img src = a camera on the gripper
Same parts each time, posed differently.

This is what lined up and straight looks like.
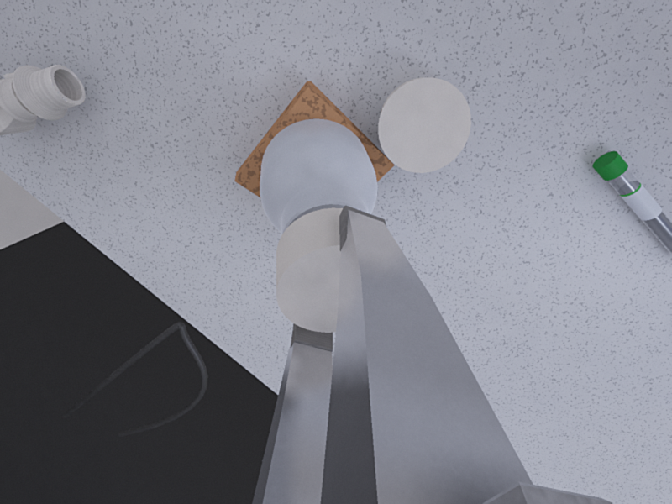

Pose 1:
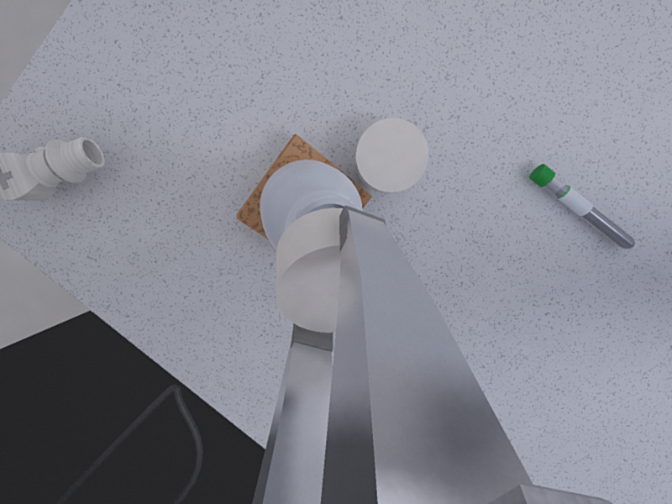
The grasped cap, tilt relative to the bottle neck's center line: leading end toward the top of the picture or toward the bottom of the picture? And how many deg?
up, 18.7°

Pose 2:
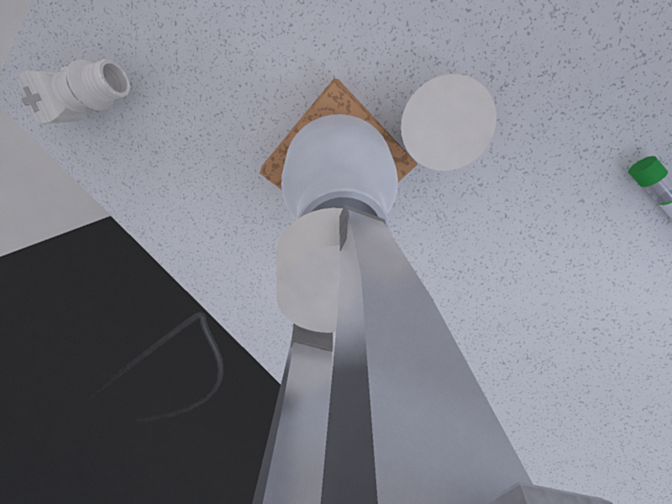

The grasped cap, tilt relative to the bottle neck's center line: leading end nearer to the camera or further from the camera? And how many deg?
nearer, 2.7°

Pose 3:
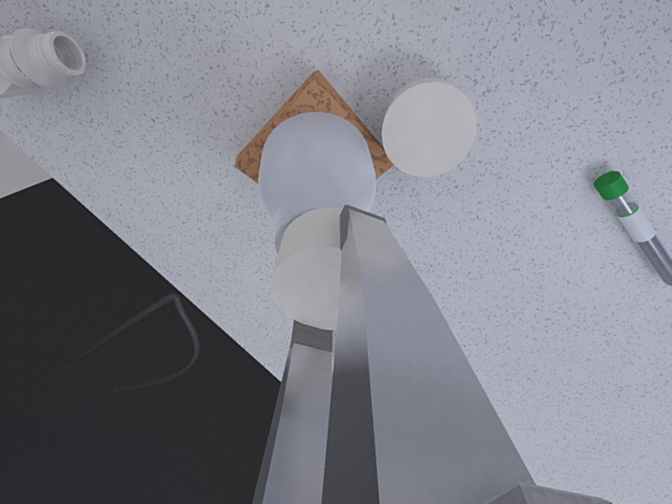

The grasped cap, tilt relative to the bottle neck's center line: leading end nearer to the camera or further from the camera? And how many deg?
further, 3.7°

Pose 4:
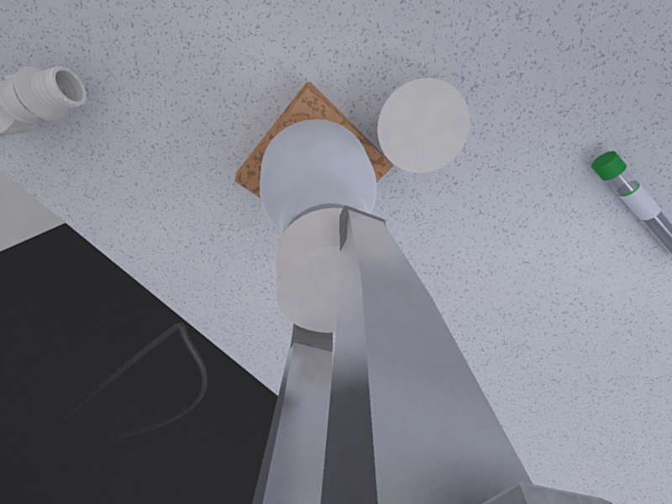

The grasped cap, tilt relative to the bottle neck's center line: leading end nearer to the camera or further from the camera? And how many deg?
nearer, 0.4°

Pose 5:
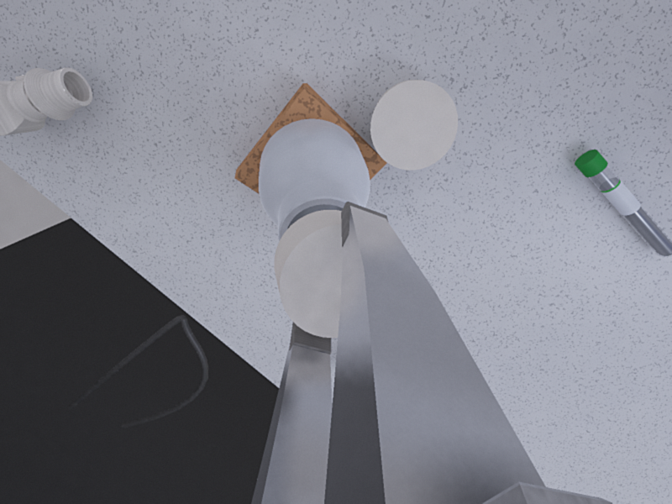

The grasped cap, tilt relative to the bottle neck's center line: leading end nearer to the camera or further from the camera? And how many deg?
further, 18.5°

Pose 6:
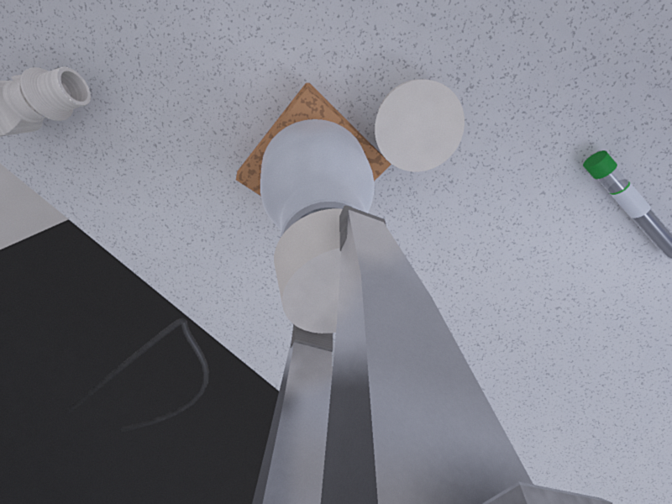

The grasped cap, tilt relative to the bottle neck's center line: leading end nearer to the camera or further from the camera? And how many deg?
nearer, 2.2°

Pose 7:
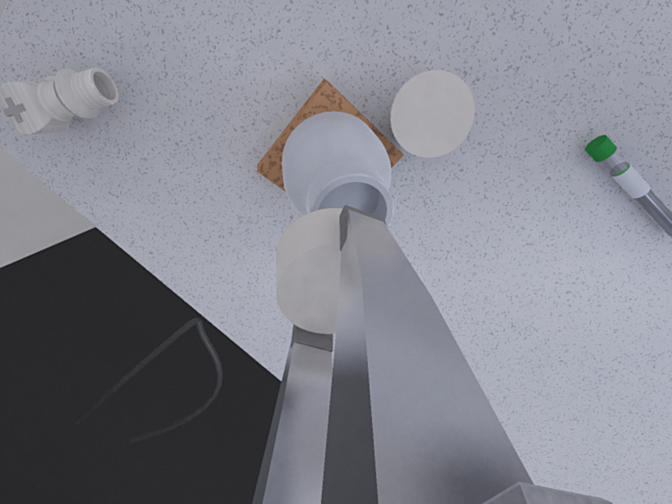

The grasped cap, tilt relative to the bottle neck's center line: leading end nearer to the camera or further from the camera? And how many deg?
nearer, 1.1°
